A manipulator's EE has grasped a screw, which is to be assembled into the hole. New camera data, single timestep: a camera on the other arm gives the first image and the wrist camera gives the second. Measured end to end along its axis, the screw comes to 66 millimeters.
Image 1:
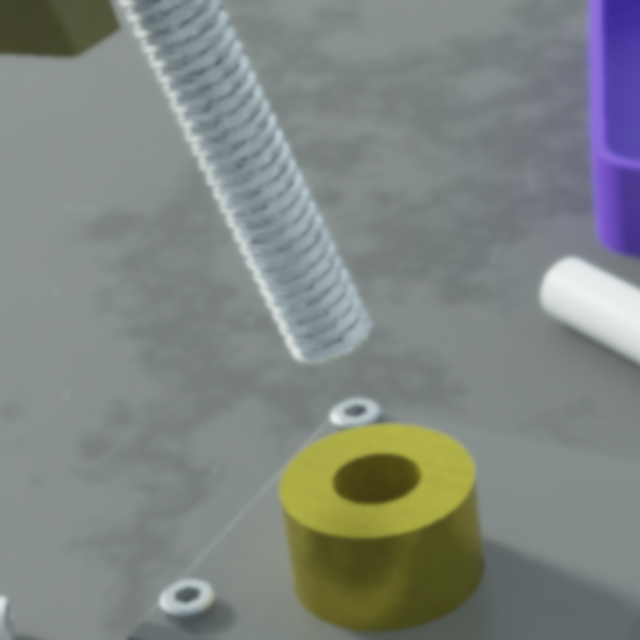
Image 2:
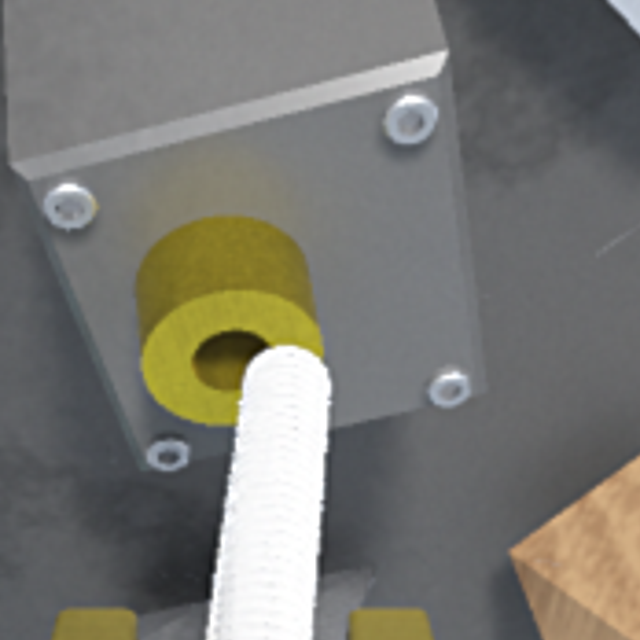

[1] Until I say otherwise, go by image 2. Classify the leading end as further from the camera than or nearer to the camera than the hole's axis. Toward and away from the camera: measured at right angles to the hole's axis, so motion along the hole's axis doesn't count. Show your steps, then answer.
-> Image 2: leading end at (287, 382), hole at (232, 361)
Image 1: leading end at (333, 340), hole at (376, 478)
Let g be the gap along the axis, d the offset away from image 2's camera, and s the offset to the right in image 2
s ≈ 6.0 mm
In image 2 it looks 3.2 mm out along the axis: 0.7 g + 0.71 d - 0.02 s = 3.2
In image 1 it looks 16.5 mm out along the axis: 0.83 g - 0.35 d + 0.44 s = 16.5
Solving: g = 13.2 mm, d = -8.3 mm
Answer: Nearer

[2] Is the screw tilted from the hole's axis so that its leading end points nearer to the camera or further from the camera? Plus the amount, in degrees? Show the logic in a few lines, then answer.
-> If it were straight, the screw would be seen about 46° from end-on
It's seen about 34° from end-on
Its back end leans 46 - 34 = 12° nearer to the camera, so its leading end points further from the camera
Answer: Further, 12 degrees

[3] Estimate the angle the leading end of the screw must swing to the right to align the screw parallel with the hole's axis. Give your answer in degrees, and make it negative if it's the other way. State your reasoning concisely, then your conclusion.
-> Leading end at (287, 382)
30 mm back along its center line: (268, 551)
If it were straight, that would be at (321, 592)
The difference has a component of 46.4 px to the left
At about 9.77 px/mm, that's 46.4 / 9.77 = 4.7 mm
Its back end leans asin(4.7 / 30) = 9° that way, so its leading end points to the right
Answer: -9
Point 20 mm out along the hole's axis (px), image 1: (357, 329)
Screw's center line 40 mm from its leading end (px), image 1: (192, 46)
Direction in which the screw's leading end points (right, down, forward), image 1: [0.38, 0.82, 0.43]
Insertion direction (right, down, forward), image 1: [0.11, 0.88, 0.46]
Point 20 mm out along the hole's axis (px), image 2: (250, 484)
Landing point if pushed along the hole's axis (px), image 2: (274, 301)
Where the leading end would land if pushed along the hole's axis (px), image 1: (345, 434)
